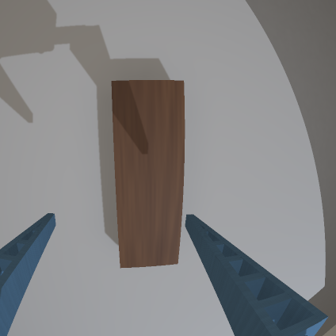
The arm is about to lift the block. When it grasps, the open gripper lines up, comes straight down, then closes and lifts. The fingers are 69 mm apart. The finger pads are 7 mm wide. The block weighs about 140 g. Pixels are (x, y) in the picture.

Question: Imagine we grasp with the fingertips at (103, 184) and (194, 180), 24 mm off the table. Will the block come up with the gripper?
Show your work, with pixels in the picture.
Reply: Way in: clear.
The fingers overlap it by 7 mm from their tips.
Width at the pads: 48 mm
Once gripped, the pads press on it head-on.
Weight: about 140 g
Center of mass: (147, 179), 0 mm horizontally from the middle of where it's gripped
The pads can hold that.
Answer: Yes
